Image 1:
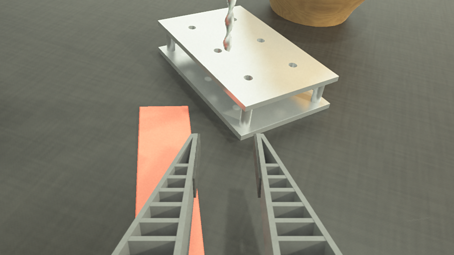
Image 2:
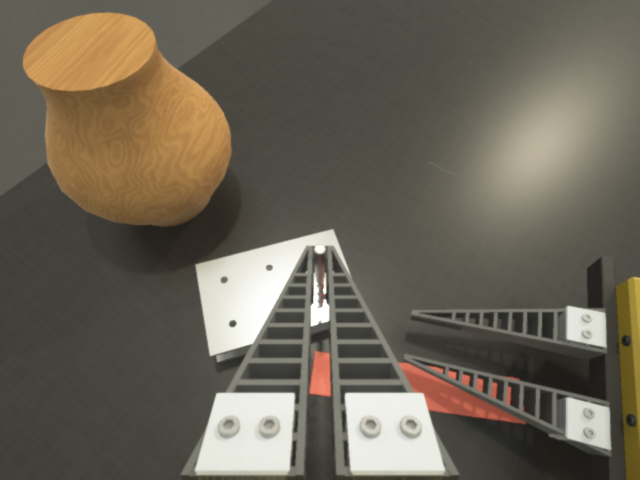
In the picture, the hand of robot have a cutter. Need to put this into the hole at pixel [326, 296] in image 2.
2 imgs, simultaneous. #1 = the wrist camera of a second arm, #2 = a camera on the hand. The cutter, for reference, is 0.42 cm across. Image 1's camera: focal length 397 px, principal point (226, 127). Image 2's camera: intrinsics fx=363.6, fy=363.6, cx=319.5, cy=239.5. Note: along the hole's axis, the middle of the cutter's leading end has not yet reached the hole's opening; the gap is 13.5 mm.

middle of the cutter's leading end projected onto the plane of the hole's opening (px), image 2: (319, 314)
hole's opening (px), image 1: (248, 77)
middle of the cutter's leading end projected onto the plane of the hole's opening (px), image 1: (224, 74)
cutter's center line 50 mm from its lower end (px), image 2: (320, 268)

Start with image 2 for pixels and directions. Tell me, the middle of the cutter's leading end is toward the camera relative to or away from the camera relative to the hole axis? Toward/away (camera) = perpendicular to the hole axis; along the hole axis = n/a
toward
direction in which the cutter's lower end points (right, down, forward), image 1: [-0.08, 0.77, 0.63]
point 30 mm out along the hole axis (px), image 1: (257, 18)
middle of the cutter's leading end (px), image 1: (226, 49)
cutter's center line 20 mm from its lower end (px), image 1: (230, 7)
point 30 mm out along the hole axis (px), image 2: (328, 276)
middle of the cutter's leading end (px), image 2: (320, 306)
